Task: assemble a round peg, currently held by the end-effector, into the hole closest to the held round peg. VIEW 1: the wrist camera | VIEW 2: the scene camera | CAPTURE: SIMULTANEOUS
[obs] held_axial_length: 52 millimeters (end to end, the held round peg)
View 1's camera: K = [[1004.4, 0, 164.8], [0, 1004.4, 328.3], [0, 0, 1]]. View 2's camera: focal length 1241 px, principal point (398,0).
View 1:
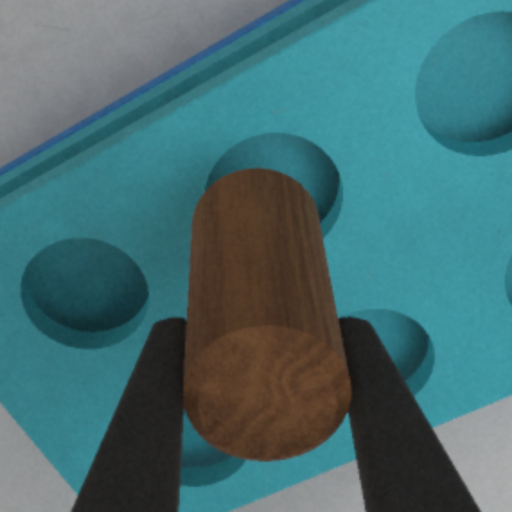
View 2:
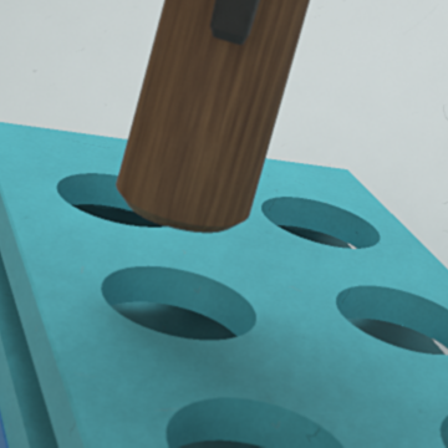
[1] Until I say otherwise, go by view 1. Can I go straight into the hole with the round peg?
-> No. Shift the round peg 3.6 mm right and 3.5 mm to the far side. Then slide it straight in.
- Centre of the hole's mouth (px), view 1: (273,198)
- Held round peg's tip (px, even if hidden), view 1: (254,222)
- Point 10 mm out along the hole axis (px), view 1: (275,222)
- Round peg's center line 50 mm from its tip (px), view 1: (266,396)
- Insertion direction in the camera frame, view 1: [0.05, -0.53, 0.85]
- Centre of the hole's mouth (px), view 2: (179,301)
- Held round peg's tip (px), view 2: (180,209)
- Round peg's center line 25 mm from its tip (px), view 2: (221,58)
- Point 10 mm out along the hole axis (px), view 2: (195,244)
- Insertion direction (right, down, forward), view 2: [-0.28, 0.95, 0.14]
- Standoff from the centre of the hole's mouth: 16.2 mm
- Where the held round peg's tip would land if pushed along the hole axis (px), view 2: (154,304)
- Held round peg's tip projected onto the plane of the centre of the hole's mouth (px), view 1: (252,182)

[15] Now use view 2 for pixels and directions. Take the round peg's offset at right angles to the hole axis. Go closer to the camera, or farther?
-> Farther.

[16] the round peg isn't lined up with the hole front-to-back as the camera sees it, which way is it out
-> forward, toward the camera
